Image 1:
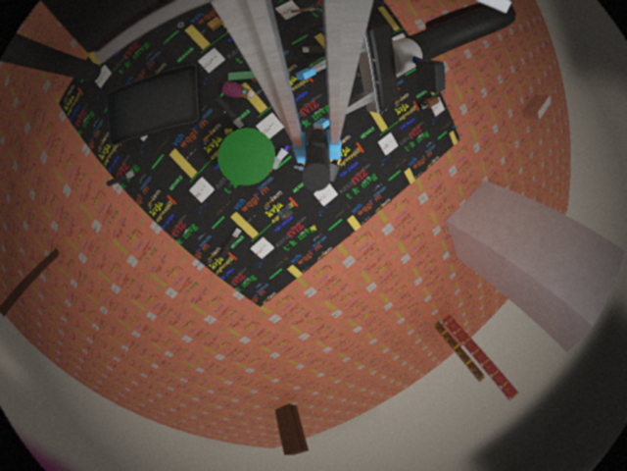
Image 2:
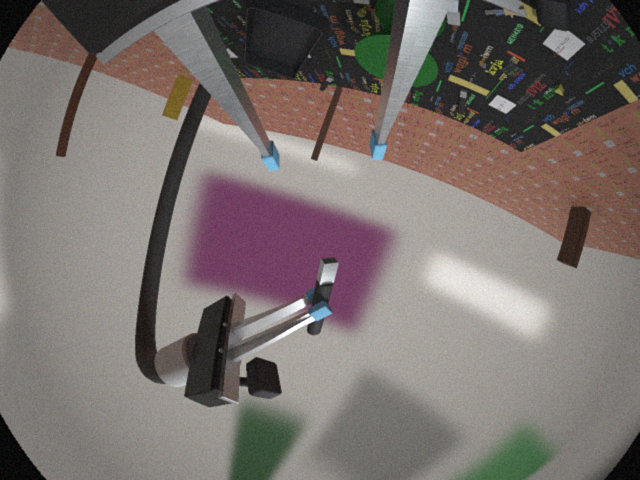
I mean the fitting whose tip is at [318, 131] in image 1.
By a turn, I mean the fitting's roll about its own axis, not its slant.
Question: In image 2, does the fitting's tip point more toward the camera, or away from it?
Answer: toward

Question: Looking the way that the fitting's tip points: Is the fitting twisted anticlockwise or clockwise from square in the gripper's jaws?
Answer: clockwise

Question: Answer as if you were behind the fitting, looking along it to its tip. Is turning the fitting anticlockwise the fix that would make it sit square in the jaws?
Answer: yes

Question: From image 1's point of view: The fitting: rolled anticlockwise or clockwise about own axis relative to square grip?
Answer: clockwise

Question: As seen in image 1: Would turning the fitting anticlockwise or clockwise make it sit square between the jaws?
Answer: anticlockwise
